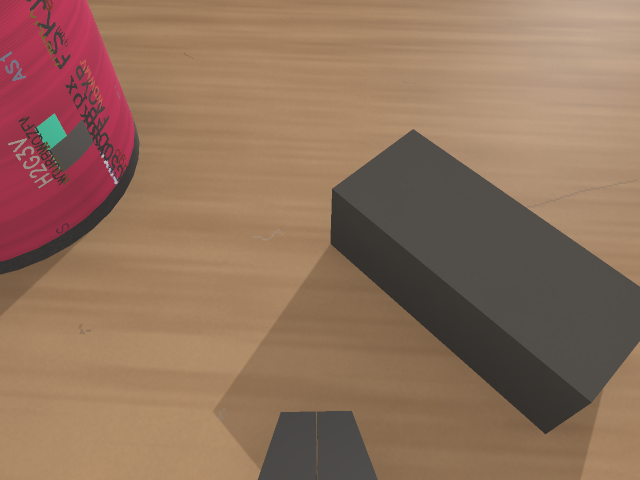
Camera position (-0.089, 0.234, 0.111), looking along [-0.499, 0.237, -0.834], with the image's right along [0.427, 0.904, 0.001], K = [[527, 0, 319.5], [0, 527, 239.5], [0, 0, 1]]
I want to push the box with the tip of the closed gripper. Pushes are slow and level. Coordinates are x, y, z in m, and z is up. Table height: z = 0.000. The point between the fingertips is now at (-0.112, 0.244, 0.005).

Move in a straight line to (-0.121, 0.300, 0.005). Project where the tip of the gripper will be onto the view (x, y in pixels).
(524, 288)

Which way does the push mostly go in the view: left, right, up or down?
right

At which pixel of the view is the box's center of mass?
(474, 270)

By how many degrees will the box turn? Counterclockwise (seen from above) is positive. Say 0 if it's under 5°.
44
